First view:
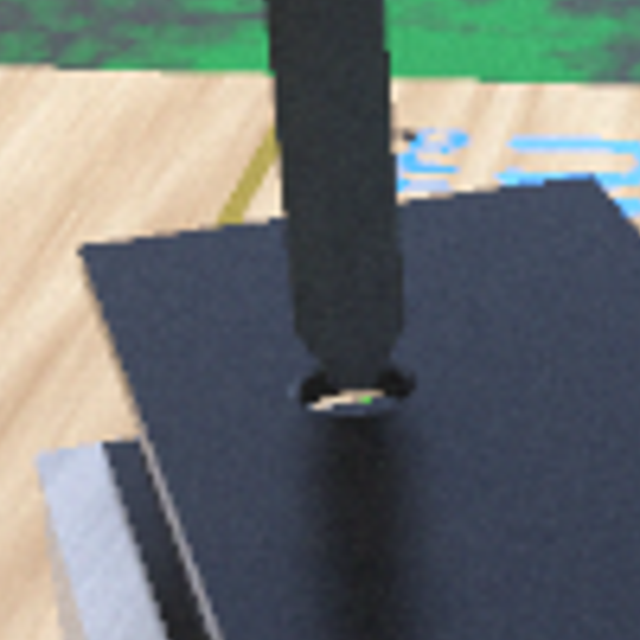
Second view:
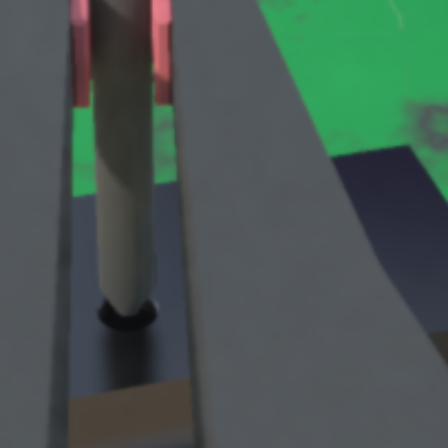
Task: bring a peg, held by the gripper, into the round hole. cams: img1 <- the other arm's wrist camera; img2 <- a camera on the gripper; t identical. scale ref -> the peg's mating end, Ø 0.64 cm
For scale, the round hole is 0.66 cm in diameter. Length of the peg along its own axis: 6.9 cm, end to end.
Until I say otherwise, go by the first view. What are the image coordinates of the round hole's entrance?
(353, 385)
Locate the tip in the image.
(354, 383)
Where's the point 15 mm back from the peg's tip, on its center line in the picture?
(335, 140)
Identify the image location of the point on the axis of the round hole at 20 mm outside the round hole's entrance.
(330, 56)
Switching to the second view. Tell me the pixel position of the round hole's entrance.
(127, 310)
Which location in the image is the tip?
(127, 309)
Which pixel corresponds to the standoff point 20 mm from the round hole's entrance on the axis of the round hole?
(123, 166)
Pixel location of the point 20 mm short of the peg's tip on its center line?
(124, 166)
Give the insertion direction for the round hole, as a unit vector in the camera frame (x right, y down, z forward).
[0.02, 0.87, 0.49]
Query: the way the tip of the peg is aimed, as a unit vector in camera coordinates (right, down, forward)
[0.01, 0.87, 0.50]
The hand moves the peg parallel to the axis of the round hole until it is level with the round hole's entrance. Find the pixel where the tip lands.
(127, 310)
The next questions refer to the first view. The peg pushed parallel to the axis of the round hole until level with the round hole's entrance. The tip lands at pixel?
(354, 385)
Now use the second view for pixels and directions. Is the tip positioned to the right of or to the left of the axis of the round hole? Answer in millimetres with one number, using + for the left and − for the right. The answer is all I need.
0.0
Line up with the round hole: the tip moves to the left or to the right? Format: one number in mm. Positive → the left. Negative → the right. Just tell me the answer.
0.0
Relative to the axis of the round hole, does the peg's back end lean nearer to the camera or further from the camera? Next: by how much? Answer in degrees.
0.3° nearer
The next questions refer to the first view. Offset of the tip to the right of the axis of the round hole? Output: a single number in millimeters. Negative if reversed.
0.0
